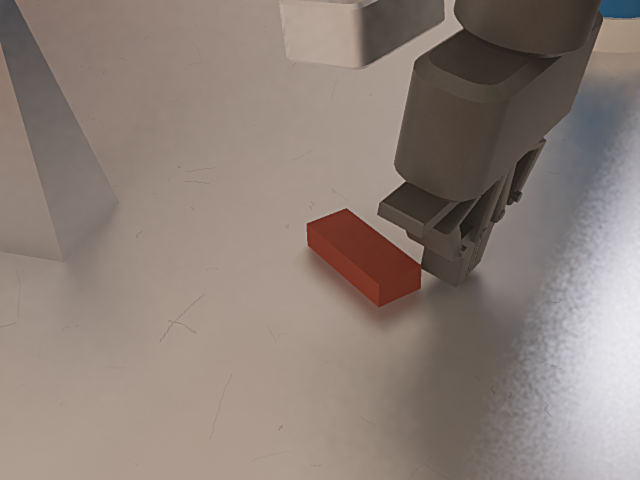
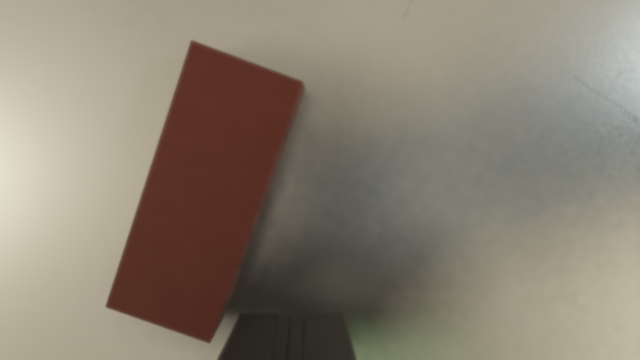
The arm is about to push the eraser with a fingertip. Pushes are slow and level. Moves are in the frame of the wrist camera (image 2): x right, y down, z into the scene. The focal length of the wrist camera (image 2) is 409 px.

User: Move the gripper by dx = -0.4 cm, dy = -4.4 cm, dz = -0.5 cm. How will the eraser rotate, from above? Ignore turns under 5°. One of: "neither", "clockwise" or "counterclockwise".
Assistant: counterclockwise

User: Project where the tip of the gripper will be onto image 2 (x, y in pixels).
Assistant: (269, 134)

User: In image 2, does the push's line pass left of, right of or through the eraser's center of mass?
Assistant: Right of it
